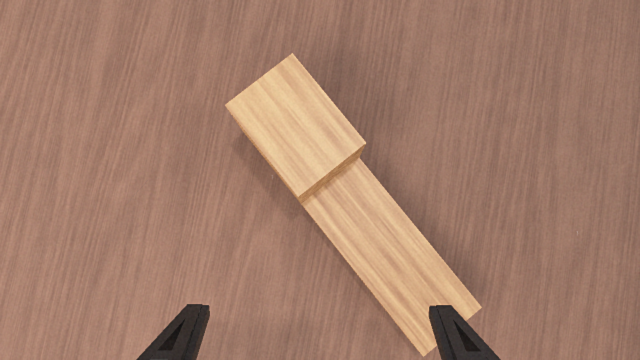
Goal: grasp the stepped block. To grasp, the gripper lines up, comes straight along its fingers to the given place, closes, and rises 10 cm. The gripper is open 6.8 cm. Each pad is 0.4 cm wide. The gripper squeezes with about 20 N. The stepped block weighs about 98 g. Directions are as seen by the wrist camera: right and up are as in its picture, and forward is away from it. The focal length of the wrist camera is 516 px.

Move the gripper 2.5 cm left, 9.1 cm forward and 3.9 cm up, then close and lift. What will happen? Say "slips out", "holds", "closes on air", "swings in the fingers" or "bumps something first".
slips out
